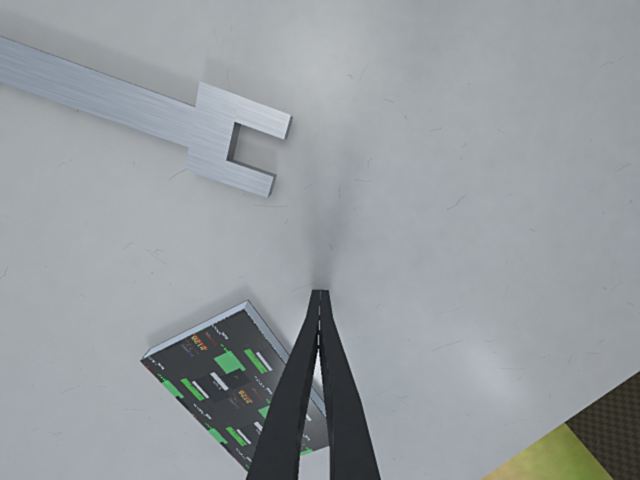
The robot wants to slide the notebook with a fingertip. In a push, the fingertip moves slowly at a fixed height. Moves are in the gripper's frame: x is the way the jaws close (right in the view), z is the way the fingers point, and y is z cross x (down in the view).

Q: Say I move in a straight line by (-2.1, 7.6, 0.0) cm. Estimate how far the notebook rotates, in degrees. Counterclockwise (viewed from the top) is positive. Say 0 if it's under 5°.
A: -19
